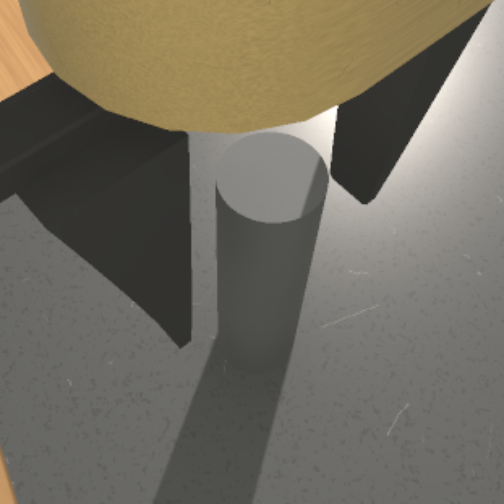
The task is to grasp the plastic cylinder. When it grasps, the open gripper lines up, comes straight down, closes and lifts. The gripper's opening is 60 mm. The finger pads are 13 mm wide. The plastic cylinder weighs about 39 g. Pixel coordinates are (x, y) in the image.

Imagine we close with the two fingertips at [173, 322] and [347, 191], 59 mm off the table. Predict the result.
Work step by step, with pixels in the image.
Way in: clear.
The fingers overlap it by 30 mm from their tips.
Width at the pads: 24 mm
Once gripped, the pads press on it head-on.
Weight: about 39 g
Center of mass: [262, 272], 2 mm horizontally from the middle of where it's gripped
The pads can hold that.
Answer: It's held firmly, and lifts cleanly.
